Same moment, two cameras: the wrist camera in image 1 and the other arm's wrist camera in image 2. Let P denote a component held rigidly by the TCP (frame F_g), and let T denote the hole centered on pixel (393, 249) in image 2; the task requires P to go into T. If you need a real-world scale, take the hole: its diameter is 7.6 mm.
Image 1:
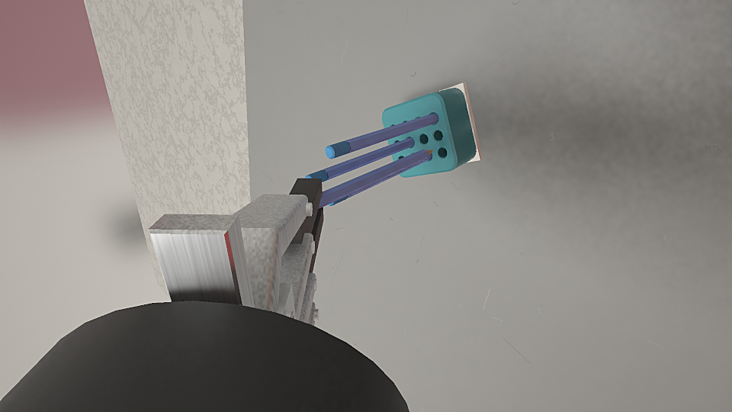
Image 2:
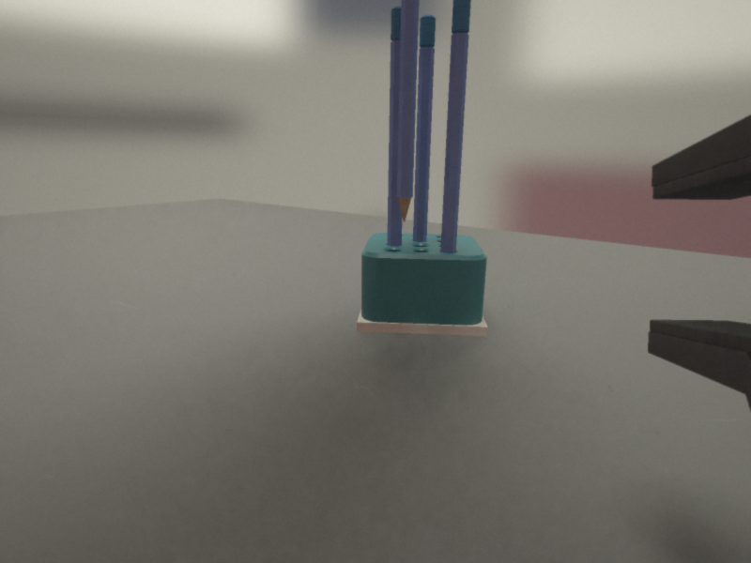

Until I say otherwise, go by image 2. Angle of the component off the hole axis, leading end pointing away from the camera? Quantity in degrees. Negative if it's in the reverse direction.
0
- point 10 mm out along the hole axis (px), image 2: (393,228)
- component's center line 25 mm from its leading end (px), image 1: (412,159)
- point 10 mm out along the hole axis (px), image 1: (434,156)
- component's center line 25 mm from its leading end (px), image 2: (405,164)
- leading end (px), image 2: (404,221)
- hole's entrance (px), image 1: (441,152)
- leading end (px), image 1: (432,150)
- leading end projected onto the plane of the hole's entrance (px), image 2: (403,250)
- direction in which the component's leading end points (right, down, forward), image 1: [0.65, -0.34, 0.68]
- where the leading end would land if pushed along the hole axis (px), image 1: (442,146)
